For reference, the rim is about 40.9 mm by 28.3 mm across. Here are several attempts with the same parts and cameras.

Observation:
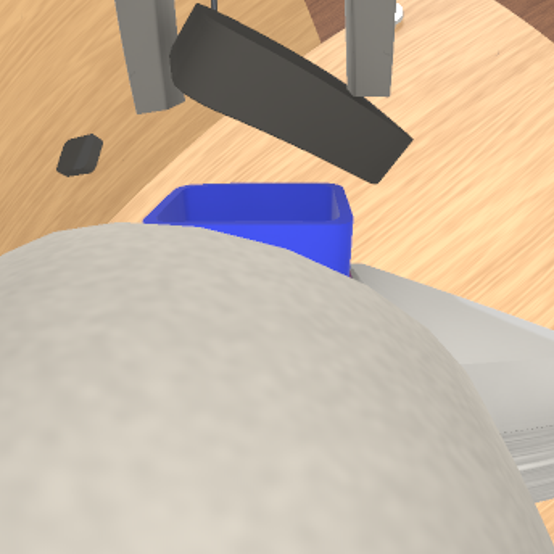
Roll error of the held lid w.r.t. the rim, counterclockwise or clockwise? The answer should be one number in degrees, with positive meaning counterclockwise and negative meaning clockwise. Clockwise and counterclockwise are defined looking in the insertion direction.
24
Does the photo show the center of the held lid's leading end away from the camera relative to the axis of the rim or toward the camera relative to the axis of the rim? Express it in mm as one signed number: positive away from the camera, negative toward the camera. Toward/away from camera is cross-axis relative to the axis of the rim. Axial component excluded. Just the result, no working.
4.0
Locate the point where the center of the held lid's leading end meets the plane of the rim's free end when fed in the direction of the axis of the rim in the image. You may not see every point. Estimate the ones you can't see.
[275, 193]
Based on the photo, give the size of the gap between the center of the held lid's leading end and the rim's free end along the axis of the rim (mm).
18.3 mm

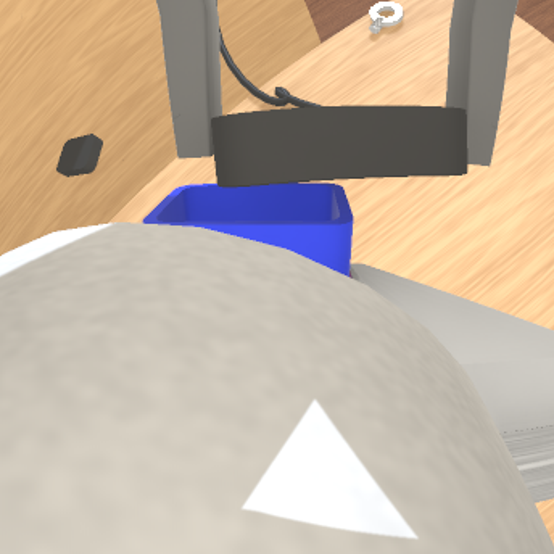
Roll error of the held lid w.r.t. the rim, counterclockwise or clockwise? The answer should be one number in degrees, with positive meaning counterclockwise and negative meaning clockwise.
5
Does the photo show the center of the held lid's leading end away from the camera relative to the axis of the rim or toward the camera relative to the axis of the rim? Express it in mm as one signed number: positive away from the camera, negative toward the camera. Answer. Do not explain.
1.2
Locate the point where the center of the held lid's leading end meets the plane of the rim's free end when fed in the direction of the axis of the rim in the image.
[337, 198]
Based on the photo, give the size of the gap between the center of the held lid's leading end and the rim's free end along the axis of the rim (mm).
6.1 mm

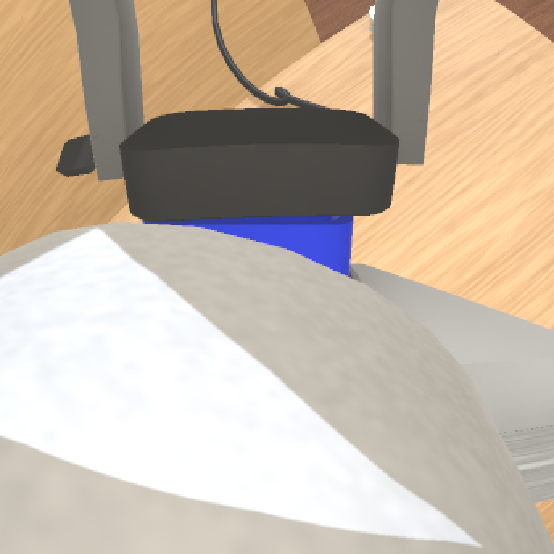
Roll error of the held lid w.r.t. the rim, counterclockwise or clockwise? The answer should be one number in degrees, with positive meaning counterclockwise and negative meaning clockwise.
6
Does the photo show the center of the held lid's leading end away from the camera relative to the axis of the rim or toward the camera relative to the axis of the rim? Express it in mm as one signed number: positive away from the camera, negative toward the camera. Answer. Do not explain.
-2.5
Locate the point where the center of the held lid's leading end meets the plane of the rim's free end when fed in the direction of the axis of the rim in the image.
[260, 203]
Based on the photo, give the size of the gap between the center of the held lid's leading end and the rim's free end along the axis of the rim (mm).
4.8 mm

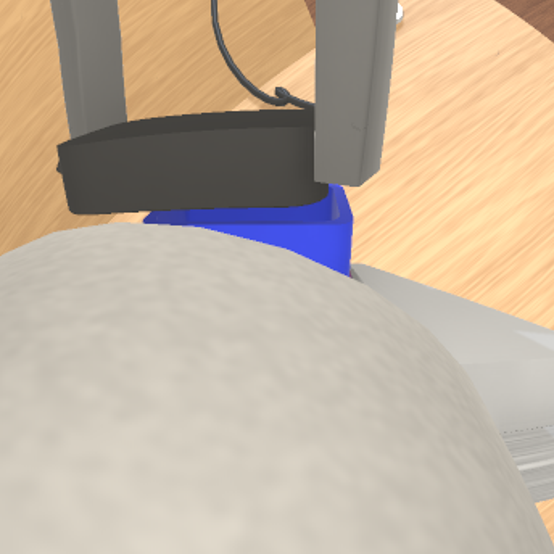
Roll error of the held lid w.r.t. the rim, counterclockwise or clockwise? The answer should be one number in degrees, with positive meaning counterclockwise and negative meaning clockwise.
0
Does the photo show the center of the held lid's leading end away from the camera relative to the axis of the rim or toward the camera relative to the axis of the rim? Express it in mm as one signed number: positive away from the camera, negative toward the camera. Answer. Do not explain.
-3.4
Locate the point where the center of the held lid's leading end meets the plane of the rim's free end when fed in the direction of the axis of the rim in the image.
[205, 208]
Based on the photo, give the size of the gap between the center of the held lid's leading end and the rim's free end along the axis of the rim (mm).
5.8 mm

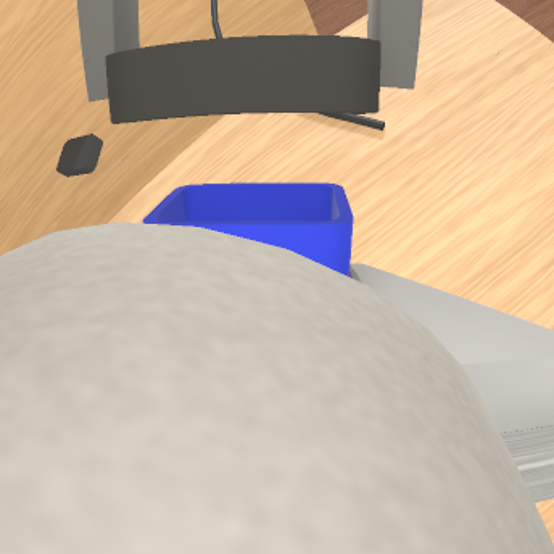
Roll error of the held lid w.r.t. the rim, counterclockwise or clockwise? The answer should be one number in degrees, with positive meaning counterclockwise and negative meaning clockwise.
0
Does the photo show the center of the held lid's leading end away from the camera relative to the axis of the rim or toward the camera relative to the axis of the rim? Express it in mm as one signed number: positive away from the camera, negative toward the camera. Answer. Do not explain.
0.0
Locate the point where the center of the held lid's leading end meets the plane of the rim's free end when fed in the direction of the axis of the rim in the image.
[251, 200]
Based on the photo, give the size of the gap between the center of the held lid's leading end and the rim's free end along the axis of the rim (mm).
19.8 mm

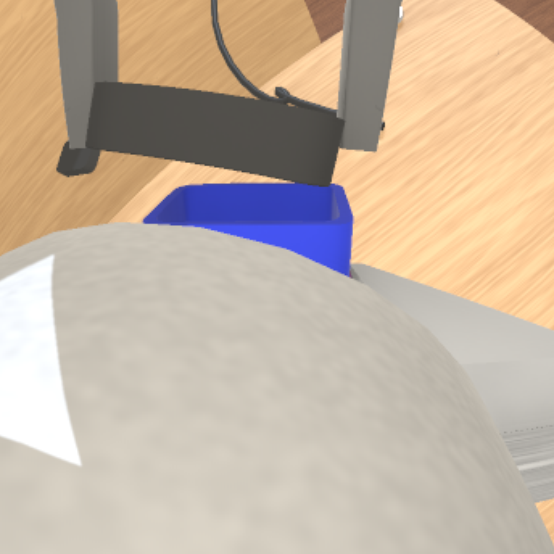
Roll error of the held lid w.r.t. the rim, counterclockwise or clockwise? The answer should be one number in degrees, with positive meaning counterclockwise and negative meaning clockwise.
1
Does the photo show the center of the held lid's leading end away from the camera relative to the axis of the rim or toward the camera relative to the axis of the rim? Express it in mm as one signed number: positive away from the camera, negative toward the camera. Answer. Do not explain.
2.2
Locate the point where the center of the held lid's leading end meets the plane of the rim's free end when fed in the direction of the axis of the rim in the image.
[216, 199]
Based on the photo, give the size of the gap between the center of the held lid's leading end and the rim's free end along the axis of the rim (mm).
9.0 mm

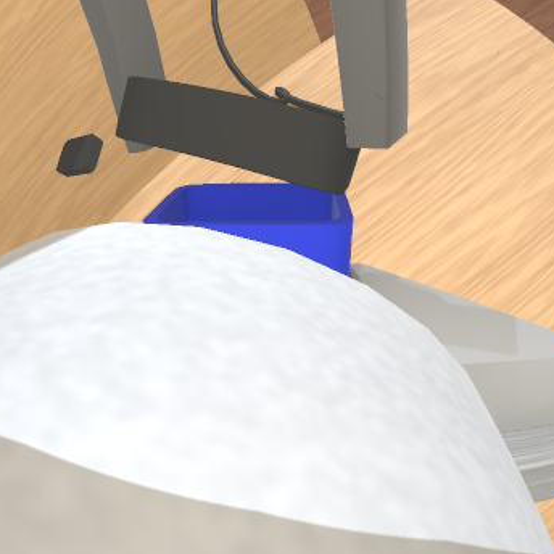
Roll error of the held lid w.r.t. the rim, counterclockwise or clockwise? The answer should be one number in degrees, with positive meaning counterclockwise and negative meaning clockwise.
-11
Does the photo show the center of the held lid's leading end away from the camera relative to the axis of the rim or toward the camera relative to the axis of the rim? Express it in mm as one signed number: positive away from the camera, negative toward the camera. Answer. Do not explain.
3.8
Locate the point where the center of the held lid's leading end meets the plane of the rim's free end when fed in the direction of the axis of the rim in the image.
[240, 195]
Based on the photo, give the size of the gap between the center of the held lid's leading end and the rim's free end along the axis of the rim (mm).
8.3 mm
